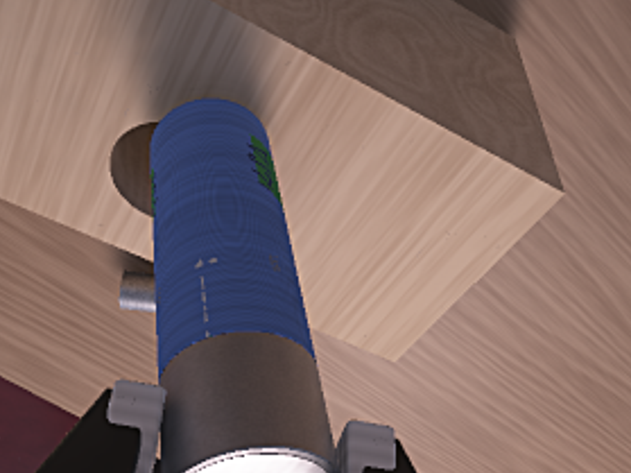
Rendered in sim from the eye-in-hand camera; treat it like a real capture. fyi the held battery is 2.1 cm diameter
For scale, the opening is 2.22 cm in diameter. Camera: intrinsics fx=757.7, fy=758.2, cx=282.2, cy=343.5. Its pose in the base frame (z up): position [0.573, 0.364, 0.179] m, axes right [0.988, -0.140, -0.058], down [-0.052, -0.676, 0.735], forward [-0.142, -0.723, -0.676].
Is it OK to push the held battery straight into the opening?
Not yet. Tilt the held battery's back end 11° to the left, pivoting on its leading end. Move the held battery 6 mm to the left and 10 mm further from the camera. Then guide it straight in.

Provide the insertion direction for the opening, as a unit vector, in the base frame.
[0.00, 0.00, -1.00]

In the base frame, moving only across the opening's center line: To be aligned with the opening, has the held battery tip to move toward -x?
yes

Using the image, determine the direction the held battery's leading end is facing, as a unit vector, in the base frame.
[-0.19, 0.05, -0.98]

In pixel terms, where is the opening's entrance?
[168, 174]

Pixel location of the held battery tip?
[210, 150]

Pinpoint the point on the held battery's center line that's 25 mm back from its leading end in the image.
[221, 244]

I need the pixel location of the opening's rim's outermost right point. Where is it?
[226, 190]

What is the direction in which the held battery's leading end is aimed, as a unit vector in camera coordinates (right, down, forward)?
[-0.14, -0.75, 0.65]

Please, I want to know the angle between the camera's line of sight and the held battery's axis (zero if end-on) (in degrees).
34°

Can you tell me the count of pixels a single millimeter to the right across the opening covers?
5.5

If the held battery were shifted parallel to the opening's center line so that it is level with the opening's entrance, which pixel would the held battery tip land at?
[212, 141]

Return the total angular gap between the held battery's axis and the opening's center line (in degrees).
11°
